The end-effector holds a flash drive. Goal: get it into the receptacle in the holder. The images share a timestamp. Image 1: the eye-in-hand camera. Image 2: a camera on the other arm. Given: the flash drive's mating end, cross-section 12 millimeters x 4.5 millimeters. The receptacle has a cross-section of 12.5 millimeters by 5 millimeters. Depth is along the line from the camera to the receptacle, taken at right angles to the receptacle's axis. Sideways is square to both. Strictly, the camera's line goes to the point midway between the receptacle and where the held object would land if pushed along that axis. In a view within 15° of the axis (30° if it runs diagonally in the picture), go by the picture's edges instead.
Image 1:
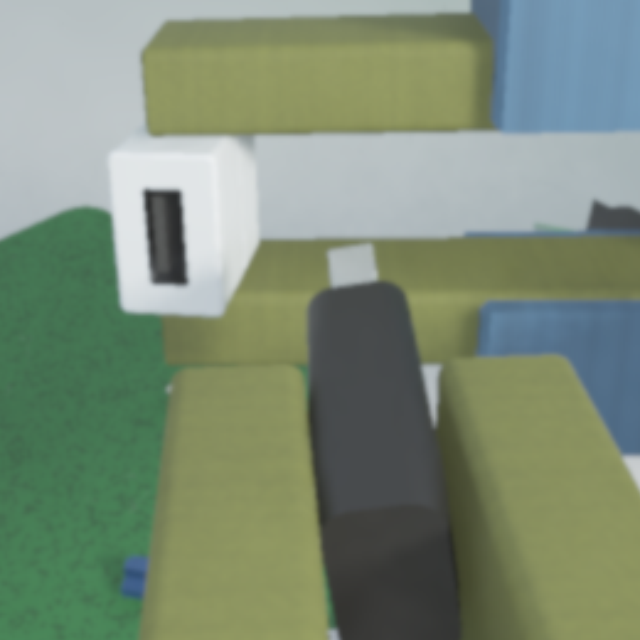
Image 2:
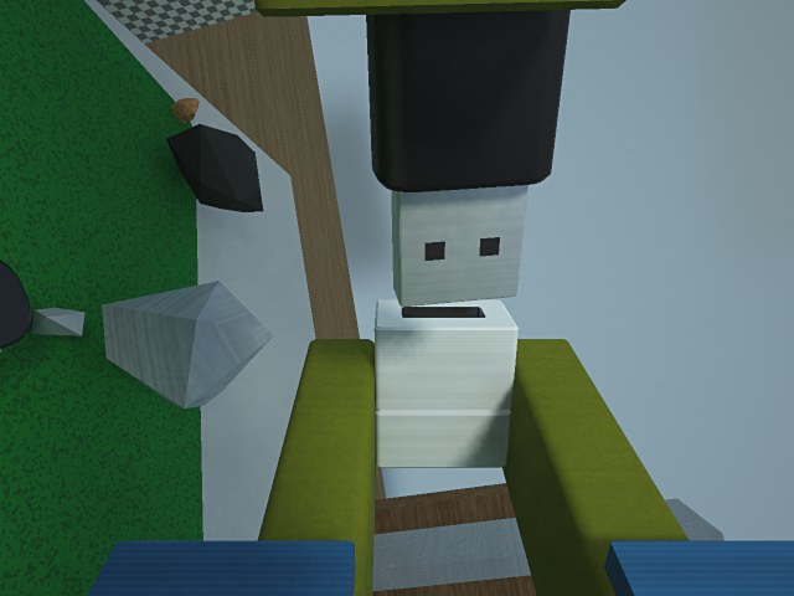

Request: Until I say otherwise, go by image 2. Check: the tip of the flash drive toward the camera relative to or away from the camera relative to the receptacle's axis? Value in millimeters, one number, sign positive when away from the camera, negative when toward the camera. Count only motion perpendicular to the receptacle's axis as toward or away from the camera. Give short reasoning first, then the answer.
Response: Image 2: tip at [454, 293], receptacle at [442, 312]
Image 1: tip at [358, 297], receptacle at [165, 238]
Let g be the gap along the axis, d the offset away from image 2's camera, and s the offset to the right in image 2
s ≈ 1.3 mm
In image 2 it looks 2.0 mm out along the axis: 0.94 g + 0.34 d = 2.0
In image 1 it looks 20.1 mm across the axis (right is positive): -0.87 d - 0.5 s = 20.1
Solving: g = 10.8 mm, d = -23.9 mm
So: -23.9
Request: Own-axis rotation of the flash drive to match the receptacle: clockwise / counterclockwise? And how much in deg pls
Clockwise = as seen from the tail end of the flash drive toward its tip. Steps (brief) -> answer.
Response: Across its tip, its midline runs from [396, 298] to [510, 287]
Matched to the receptacle, that would run from [395, 294] to [512, 291]
So it's rolled about 8° counterclockwise
So: Clockwise, 8°
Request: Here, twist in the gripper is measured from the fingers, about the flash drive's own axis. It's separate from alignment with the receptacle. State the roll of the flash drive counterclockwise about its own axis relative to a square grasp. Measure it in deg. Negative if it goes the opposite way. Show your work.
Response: Across its tip, its midline runs from [396, 298] to [510, 287]
Square in the fingers, that would run from [395, 294] to [512, 291]
So it's rolled about 8° counterclockwise
So: 8
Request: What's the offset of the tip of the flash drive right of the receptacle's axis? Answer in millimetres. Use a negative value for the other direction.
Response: 1.3
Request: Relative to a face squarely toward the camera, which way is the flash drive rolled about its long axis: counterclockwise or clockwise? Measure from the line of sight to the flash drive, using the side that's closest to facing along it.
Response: Counterclockwise
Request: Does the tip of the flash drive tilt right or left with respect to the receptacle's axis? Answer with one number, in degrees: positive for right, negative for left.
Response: 0
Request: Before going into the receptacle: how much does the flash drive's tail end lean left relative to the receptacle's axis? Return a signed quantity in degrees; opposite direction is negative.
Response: 0
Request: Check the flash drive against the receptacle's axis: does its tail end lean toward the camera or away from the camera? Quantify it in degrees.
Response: Toward, 9°
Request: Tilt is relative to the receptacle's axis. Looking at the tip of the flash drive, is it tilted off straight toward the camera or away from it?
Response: Away
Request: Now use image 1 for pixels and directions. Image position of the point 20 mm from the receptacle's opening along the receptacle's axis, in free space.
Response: [113, 310]
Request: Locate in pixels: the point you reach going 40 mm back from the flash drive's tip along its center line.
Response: [386, 545]
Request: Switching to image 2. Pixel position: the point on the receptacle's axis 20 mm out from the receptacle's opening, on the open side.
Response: [447, 177]
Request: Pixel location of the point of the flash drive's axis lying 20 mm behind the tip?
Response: [462, 81]
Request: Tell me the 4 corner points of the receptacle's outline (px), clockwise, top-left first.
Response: [401, 306], [480, 306], [486, 318], [401, 318]
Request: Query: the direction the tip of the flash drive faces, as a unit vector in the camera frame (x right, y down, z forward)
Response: [0.02, 0.88, 0.47]
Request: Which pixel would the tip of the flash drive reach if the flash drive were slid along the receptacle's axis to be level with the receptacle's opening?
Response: [450, 386]
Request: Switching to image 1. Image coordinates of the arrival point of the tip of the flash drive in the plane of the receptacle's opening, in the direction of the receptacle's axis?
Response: [367, 258]
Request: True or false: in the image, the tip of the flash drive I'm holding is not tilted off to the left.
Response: False
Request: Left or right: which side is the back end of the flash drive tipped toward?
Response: Right
